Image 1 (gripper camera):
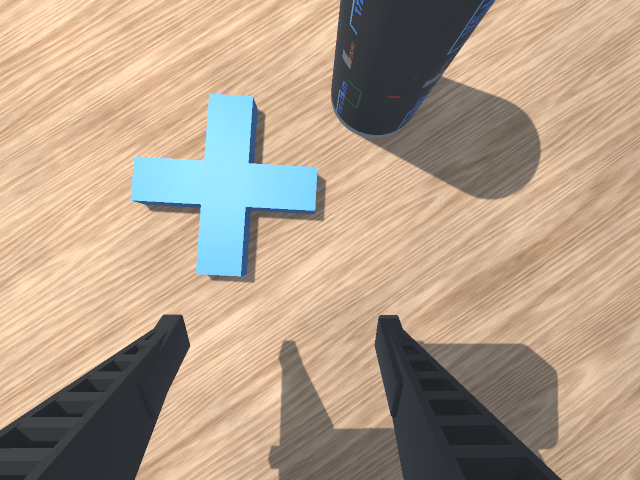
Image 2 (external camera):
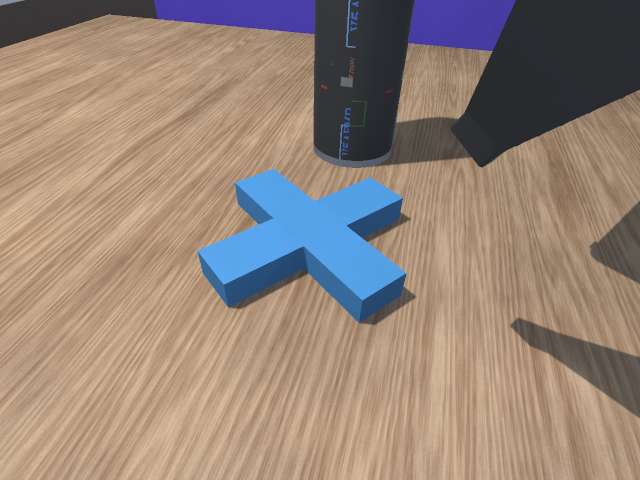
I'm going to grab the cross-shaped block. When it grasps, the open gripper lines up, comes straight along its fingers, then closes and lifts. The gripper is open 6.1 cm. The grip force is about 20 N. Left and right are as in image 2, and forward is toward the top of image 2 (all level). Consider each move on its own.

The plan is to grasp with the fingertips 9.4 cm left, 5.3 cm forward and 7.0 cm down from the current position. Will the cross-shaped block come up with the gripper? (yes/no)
yes

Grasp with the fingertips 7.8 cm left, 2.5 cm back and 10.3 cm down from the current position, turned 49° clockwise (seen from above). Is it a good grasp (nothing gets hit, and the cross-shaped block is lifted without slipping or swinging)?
No.

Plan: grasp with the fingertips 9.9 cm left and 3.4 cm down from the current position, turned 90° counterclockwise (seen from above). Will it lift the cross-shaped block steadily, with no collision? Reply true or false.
false

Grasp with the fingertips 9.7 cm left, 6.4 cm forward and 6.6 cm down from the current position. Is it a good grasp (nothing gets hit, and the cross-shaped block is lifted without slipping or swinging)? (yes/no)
yes

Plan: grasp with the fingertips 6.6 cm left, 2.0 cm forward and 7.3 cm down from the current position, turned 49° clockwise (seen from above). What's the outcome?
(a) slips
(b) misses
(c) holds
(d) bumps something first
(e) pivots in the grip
d

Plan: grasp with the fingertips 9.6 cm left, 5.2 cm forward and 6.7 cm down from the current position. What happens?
It's held firmly, and lifts cleanly.
